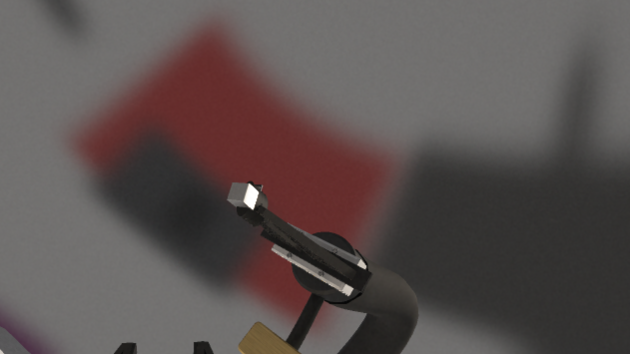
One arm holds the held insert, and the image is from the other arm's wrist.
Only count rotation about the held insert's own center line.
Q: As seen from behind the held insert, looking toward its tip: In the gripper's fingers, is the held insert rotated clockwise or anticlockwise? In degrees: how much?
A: clockwise, 17°
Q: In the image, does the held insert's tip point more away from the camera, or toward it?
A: toward
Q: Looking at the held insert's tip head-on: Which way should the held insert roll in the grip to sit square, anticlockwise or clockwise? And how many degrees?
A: clockwise, 17°
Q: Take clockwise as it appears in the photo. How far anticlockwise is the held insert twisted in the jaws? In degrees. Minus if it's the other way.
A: 17
